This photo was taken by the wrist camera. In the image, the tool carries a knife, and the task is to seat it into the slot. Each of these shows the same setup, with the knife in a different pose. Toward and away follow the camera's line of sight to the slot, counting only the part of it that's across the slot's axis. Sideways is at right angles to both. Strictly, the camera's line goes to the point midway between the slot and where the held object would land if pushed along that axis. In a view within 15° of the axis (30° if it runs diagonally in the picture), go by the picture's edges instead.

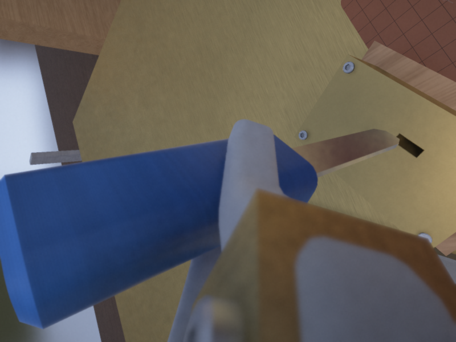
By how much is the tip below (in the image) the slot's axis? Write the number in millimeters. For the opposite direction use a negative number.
-5.8

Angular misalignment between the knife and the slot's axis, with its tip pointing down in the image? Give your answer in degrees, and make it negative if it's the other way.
-5.3

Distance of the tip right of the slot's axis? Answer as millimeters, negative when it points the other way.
1.1

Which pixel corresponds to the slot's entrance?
[407, 145]

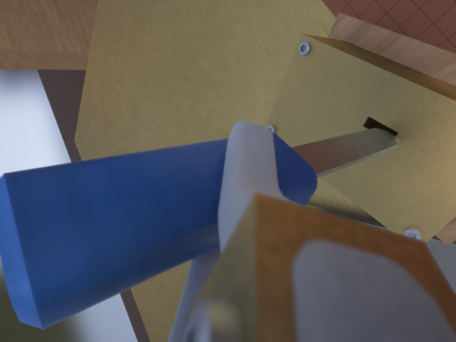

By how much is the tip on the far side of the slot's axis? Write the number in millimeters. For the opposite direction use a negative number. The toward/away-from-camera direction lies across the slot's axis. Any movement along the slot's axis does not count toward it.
-3.7

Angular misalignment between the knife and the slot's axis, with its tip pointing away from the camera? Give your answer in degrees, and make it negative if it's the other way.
-1.4

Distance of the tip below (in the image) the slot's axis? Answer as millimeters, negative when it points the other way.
4.5

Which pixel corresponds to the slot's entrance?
[379, 129]

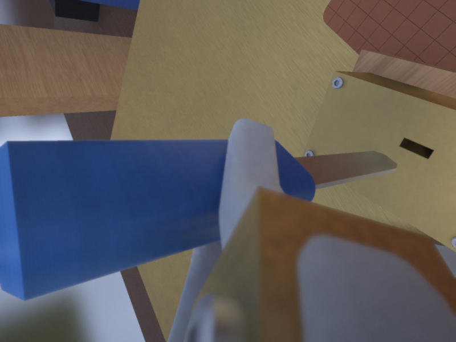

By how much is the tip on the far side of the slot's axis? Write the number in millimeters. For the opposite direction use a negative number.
1.6

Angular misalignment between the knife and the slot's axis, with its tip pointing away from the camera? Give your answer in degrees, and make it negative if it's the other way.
3.2

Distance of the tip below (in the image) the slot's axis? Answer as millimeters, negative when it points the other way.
0.4

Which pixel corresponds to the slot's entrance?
[415, 148]

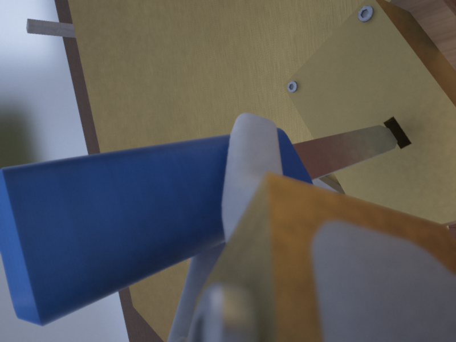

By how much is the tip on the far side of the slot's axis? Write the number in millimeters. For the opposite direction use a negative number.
-0.2

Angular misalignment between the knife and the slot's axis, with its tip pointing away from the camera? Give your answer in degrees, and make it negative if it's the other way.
0.0

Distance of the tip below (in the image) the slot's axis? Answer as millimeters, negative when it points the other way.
0.6

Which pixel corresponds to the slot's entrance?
[396, 132]

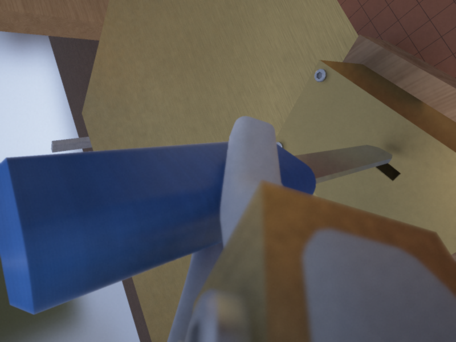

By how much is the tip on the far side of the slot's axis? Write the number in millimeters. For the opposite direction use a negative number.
-4.9

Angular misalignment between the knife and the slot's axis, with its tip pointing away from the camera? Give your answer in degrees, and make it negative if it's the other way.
3.4

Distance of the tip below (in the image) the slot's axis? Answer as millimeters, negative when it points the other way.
-5.7

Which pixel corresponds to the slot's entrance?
[383, 166]

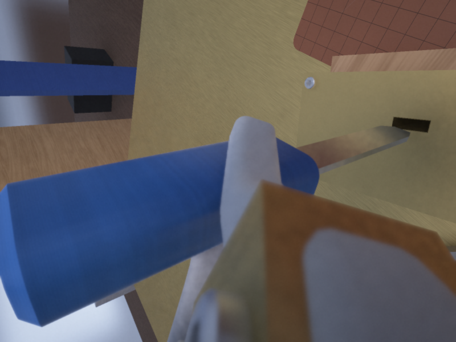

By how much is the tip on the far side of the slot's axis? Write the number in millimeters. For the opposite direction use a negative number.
1.0

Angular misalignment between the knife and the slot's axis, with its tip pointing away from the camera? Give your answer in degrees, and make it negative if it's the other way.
-2.0

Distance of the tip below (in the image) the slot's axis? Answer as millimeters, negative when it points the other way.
1.8

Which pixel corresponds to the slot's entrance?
[409, 124]
